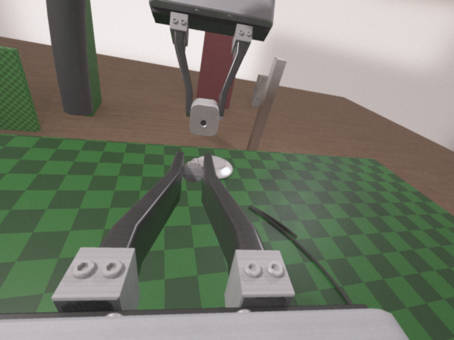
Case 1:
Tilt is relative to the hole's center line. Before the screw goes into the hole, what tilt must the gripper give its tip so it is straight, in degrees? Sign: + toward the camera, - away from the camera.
+19°
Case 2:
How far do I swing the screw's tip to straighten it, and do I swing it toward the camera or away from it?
19°, toward the camera
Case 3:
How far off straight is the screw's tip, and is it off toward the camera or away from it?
19°, away from the camera
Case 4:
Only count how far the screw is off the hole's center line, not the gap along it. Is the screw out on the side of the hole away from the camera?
Yes
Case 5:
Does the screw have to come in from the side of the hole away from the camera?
Yes
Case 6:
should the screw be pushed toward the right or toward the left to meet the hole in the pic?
toward the right
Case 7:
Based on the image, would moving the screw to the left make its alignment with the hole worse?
Yes
